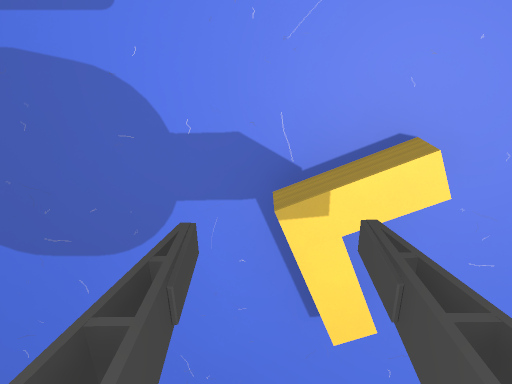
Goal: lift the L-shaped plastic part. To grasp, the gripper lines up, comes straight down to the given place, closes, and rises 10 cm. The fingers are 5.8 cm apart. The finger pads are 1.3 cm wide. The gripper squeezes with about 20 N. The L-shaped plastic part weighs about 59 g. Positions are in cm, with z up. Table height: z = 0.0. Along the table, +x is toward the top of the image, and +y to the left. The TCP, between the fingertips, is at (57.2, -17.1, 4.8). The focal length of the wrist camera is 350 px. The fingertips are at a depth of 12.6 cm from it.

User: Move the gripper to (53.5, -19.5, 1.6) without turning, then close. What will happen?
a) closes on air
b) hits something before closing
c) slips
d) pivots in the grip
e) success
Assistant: e

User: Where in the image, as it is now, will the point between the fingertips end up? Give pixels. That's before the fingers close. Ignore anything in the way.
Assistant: (321, 270)

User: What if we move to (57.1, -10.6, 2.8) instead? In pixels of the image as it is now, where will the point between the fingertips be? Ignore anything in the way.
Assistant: (118, 214)

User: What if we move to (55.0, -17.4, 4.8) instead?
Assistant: (282, 286)
